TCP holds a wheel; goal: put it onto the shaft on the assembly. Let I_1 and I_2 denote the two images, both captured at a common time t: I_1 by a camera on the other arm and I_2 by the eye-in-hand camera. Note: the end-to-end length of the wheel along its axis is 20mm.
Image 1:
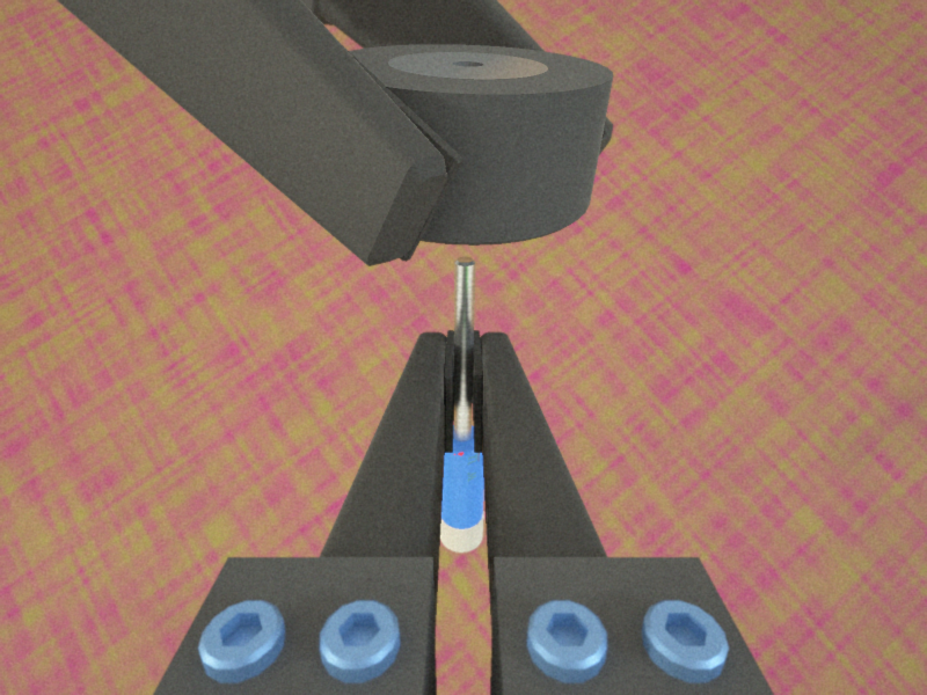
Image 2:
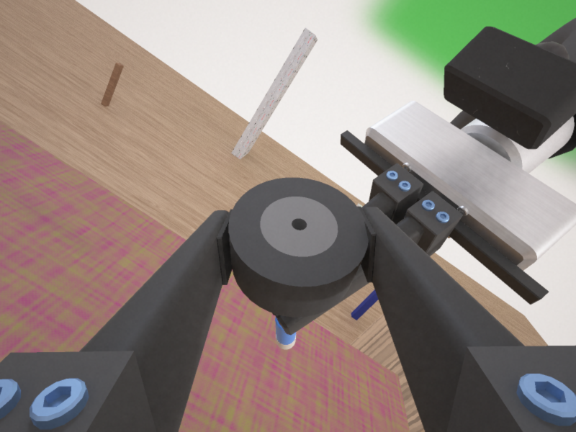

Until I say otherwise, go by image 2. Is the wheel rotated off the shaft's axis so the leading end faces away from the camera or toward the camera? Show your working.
Leading end at (293, 260)
10 mm back along its center line: (296, 243)
If it were straight, that would be at (293, 244)
The difference has a component of 2.0 px away from the camera
At about 2.6 px/mm, that's 2.0 / 2.6 = 0.8 mm
Its tail end leans asin(0.8 / 10) = 5° that way, so its leading end points toward the camera
Answer: Toward

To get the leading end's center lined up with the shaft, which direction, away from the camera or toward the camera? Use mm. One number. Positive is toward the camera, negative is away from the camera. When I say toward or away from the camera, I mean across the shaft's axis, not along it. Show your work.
Image 2: leading end at (293, 260), shaft at (287, 279)
Image 1: leading end at (463, 192), shaft at (465, 259)
Let g be the gap along the axis, d the offset away from image 2's camera, and s the offset to the right in image 2
s ≈ 1.9 mm
In image 2 it looks 6.6 mm out along the axis: 0.44 g + 0.9 d - 0.02 s = 6.6
In image 1 it looks 11.4 mm out along the axis: 0.93 g - 0.22 d - 0.29 s = 11.4
Solving: g = 13.1 mm, d = 1.0 mm
Answer: 1.0

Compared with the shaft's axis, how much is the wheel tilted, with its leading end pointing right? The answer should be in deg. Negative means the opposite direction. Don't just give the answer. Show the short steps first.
Leading end at (293, 260)
10 mm back along its center line: (296, 243)
If it were straight, that would be at (293, 244)
The difference has a component of 2.1 px right
At about 3.06 px/mm, that's 2.1 / 3.06 = 0.7 mm
Its tail end leans asin(0.7 / 10) = 4° that way, so its leading end points left
Answer: -4

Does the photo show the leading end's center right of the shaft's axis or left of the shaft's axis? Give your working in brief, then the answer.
Leading end at (293, 260), shaft at (287, 279)
Gap along the axis ≈ 13.1 mm
Pushed straight on, it lands at (292, 276)
Its miss has a component of 4.9 px right
Scale that way ≈ 2.62 px/mm
Offset = 4.9 / 2.62 = 1.9 mm
Answer: Right
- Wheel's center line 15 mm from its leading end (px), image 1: (467, 97)
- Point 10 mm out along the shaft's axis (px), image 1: (465, 206)
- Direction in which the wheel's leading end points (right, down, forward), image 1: [-0.03, 0.80, 0.60]
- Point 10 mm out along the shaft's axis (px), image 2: (287, 266)
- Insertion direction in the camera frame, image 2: [-0.01, 0.60, 0.80]
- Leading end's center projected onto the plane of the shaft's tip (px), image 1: (463, 263)
